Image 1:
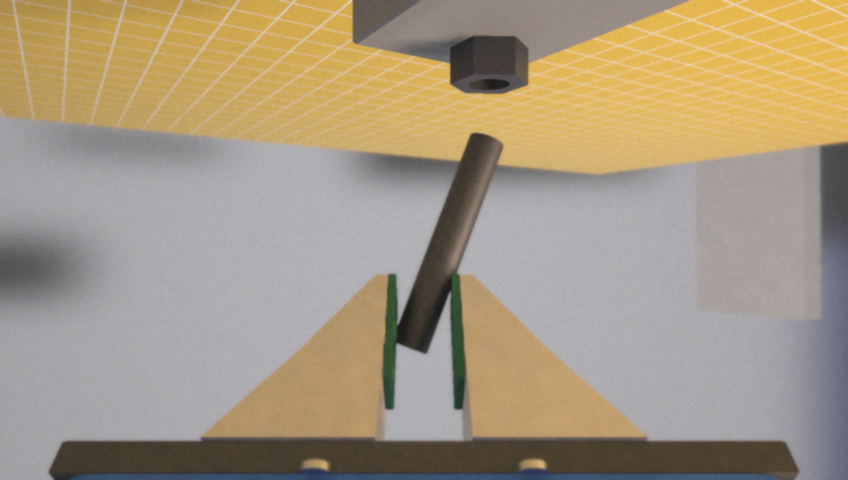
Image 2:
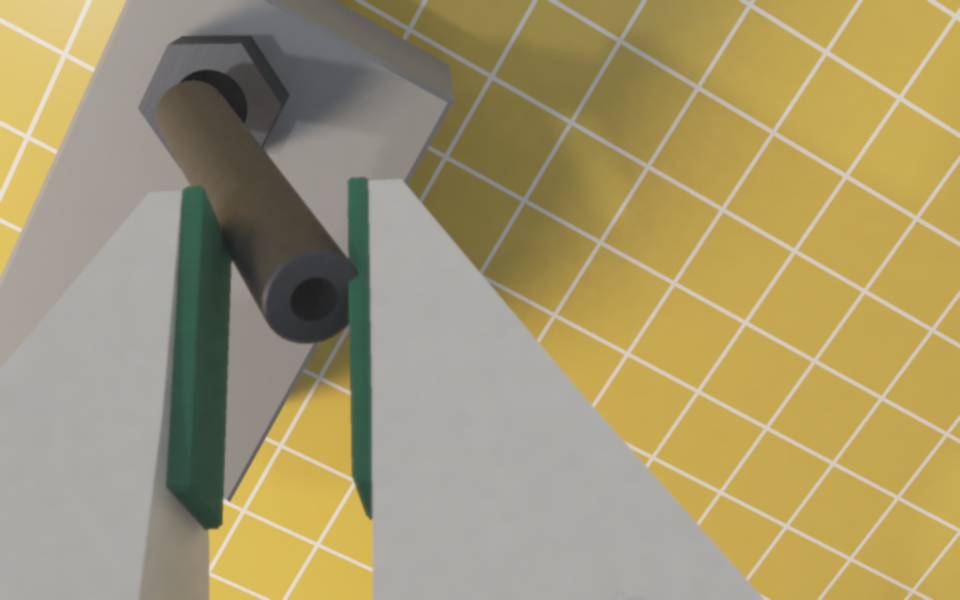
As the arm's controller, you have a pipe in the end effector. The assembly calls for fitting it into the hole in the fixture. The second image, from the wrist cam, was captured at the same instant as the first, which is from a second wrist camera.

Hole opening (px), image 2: (209, 107)
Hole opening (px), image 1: (489, 84)
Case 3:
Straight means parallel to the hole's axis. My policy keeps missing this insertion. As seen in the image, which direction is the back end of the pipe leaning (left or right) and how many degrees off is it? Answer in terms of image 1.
Left, 20 degrees
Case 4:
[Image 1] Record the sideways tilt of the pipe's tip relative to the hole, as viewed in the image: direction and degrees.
Right, 20°
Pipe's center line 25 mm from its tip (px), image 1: (450, 238)
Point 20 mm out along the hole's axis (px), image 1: (489, 169)
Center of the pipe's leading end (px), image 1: (486, 141)
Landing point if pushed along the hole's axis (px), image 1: (486, 86)
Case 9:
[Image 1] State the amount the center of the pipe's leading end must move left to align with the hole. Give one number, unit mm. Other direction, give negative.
-0.6
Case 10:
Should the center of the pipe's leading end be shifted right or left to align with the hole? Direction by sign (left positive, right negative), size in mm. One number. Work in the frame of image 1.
-0.6
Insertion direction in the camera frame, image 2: [-0.04, -0.34, 0.94]
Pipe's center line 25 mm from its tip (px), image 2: (240, 188)
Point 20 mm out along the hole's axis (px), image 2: (178, 138)
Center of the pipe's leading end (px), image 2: (192, 115)
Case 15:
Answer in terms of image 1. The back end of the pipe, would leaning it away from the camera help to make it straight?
Yes
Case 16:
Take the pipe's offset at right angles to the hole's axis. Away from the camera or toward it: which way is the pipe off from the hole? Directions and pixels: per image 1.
away
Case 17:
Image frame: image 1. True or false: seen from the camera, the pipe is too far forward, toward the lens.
False
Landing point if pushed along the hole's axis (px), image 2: (212, 97)
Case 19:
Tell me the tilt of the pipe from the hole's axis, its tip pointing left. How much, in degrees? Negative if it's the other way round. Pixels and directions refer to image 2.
21
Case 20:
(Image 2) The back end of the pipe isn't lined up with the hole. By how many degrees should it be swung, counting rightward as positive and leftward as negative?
-21°
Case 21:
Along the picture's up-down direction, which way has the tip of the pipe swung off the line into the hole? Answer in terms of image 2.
Upward
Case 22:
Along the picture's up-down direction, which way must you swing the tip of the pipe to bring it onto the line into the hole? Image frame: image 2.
Downward
